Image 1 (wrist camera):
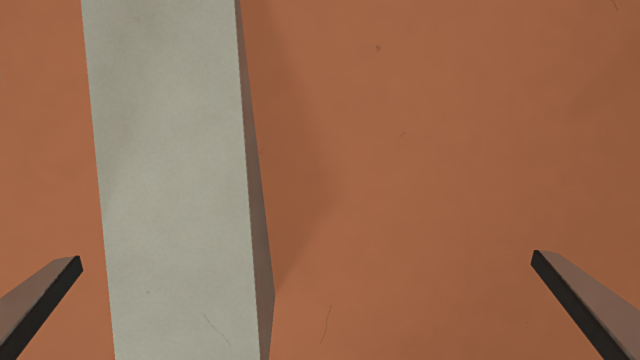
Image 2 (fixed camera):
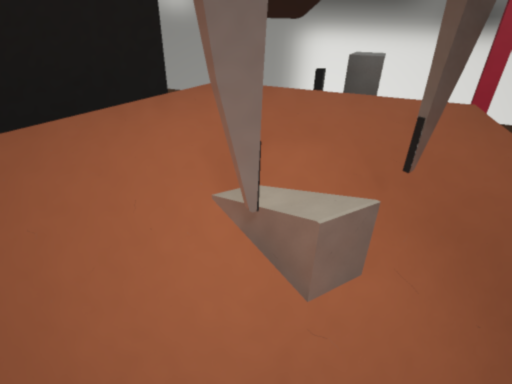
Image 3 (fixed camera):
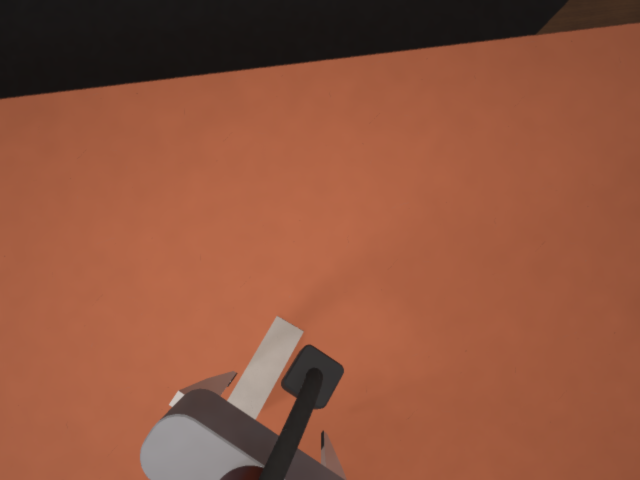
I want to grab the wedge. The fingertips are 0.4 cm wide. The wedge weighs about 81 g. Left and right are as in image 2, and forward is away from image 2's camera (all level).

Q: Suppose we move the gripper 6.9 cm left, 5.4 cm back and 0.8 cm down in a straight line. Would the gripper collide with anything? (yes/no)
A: yes
